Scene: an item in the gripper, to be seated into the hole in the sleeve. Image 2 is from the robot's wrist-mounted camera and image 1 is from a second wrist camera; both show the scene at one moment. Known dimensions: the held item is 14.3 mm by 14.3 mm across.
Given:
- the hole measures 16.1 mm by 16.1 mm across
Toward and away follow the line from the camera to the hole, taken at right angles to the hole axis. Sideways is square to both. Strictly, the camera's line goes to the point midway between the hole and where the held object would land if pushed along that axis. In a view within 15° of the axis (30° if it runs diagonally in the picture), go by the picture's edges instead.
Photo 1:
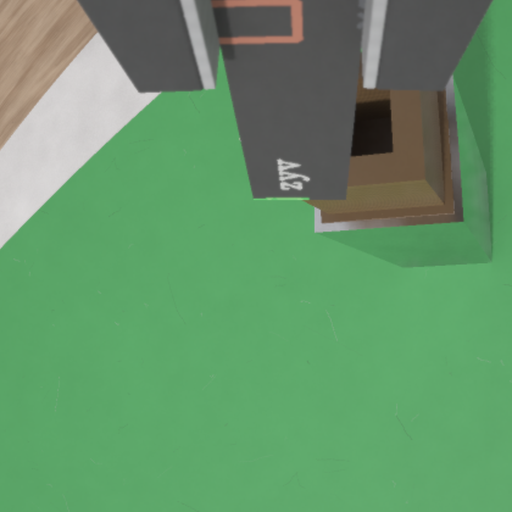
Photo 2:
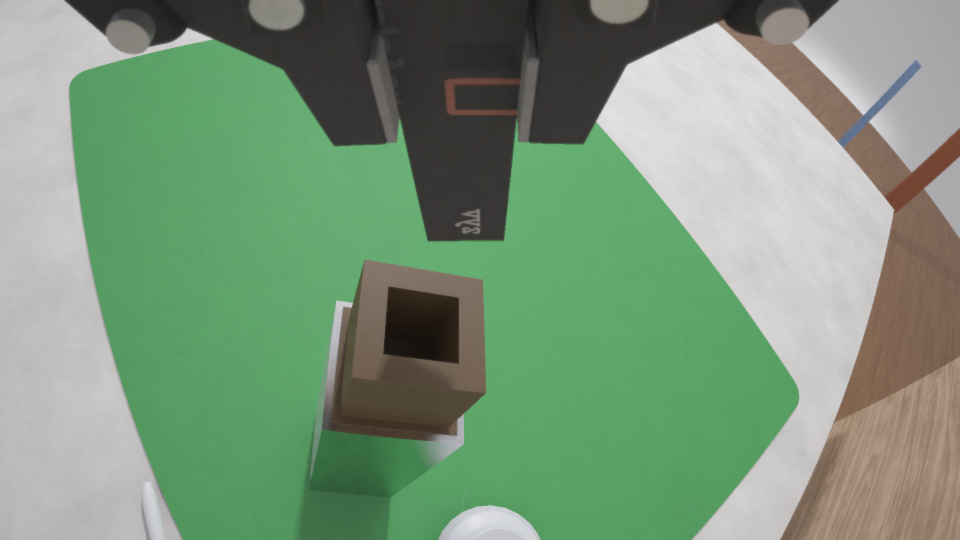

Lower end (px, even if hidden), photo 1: (300, 160)
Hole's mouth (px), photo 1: (351, 117)
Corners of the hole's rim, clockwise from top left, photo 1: (312, 85), (388, 74), (393, 152), (313, 160)
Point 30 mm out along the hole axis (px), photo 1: (296, 59)
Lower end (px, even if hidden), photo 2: (466, 208)
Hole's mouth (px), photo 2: (422, 324)
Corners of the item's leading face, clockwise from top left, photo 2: (432, 178), (500, 178), (501, 240), (430, 240)
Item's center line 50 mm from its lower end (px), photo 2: (456, 7)
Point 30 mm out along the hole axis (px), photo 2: (466, 244)
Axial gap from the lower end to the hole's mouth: 22.8 mm
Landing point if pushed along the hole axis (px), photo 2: (435, 270)
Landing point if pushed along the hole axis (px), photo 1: (342, 188)
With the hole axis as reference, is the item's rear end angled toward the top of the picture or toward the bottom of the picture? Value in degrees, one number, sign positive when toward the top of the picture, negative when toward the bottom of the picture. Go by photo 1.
13
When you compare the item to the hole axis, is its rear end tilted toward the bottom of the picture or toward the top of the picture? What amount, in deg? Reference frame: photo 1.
Up, 13 deg
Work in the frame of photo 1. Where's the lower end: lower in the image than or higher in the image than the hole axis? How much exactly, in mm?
Lower, 14.2 mm
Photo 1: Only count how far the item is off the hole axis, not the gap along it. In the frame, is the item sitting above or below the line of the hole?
Below
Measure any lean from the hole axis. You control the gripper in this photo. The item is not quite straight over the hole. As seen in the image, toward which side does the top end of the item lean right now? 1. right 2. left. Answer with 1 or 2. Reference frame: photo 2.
2
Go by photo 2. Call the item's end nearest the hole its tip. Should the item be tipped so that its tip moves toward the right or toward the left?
Its tip should move toward the left.
